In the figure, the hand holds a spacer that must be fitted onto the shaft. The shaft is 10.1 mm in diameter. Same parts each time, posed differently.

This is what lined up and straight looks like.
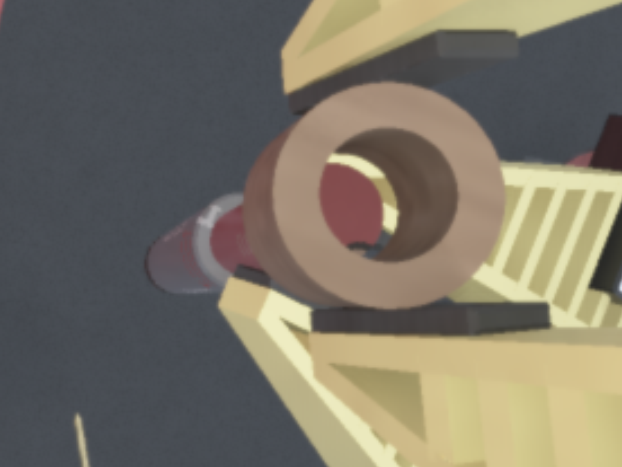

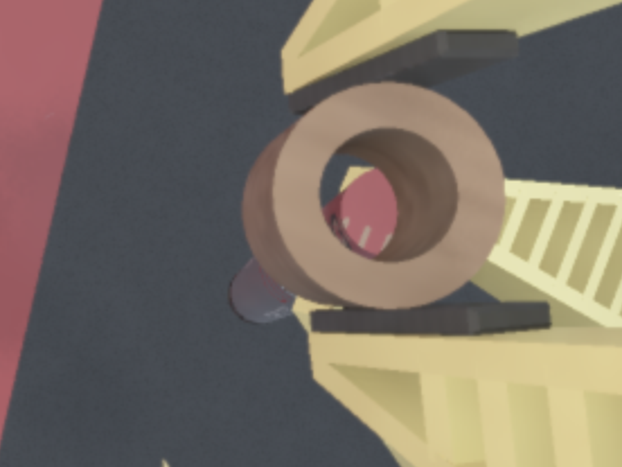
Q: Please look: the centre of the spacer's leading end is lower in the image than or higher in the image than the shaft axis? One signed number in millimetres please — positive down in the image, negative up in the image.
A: +2.3
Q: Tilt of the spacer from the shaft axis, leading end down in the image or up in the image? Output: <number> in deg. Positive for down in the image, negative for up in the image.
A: -3.7
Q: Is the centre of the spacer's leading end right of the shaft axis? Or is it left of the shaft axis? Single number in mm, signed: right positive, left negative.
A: -8.4
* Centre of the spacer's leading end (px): [338, 210]

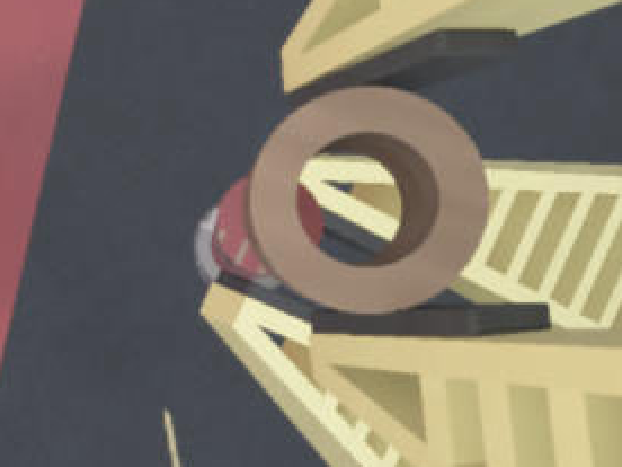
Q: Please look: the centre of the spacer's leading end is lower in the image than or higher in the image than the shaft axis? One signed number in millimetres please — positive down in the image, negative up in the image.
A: -1.4
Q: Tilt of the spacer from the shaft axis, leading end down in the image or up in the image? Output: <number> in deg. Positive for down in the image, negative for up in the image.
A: -2.2
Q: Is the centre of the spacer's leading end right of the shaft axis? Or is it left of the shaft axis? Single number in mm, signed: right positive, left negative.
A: +6.6
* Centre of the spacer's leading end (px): [340, 208]
